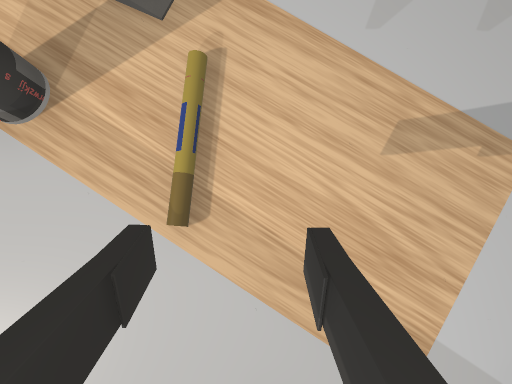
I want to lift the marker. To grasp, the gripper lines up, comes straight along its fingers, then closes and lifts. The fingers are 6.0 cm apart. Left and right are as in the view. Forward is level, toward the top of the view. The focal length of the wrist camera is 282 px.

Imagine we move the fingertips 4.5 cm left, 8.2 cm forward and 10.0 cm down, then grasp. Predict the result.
It's held firmly, and lifts cleanly.

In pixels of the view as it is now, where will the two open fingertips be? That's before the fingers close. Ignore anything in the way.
[147, 134] and [223, 135]
